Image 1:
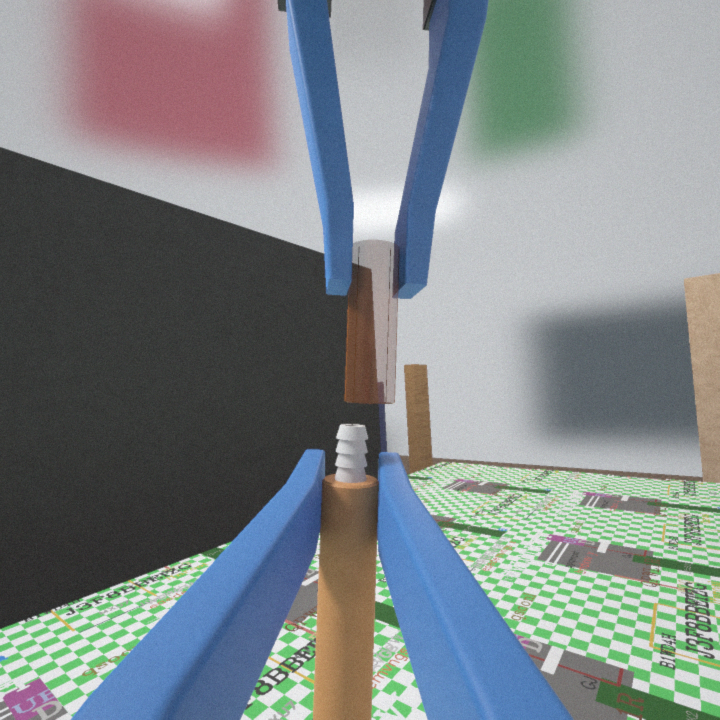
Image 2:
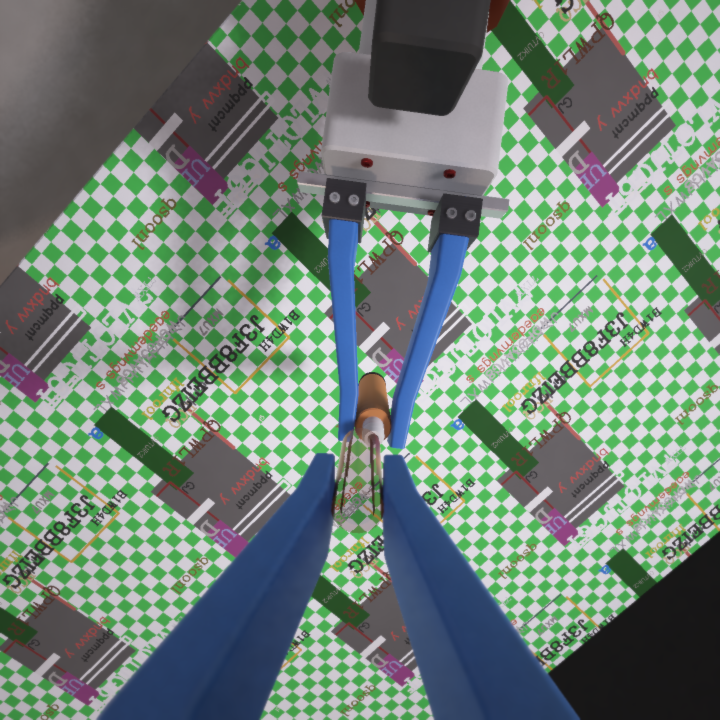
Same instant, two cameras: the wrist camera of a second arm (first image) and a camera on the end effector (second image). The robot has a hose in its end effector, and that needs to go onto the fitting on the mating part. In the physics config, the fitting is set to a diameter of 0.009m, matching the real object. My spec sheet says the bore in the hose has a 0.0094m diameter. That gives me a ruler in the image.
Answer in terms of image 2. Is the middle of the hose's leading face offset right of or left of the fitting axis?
Left
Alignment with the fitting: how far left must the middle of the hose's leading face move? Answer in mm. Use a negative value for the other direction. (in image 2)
-5
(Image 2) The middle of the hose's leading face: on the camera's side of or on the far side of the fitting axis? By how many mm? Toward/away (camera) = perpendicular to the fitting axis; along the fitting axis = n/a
0 mm
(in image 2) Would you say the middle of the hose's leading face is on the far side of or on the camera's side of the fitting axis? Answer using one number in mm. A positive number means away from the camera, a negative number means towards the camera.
0
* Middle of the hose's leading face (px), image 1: (369, 402)
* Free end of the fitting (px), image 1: (352, 425)
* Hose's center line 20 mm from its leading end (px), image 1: (372, 333)
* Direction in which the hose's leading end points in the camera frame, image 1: [-0.03, 1.00, -0.05]
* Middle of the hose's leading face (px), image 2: (360, 445)
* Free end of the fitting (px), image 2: (373, 439)
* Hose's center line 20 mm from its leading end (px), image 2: (359, 469)
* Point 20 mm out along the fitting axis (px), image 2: (373, 460)
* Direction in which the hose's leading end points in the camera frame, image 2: [0.02, -0.19, 0.98]
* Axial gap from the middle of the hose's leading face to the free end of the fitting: 7 mm
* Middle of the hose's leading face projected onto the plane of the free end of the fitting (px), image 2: (361, 439)
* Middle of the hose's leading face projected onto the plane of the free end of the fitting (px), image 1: (368, 425)
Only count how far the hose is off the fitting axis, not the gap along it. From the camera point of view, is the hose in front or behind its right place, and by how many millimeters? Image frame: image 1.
Behind, 1 mm
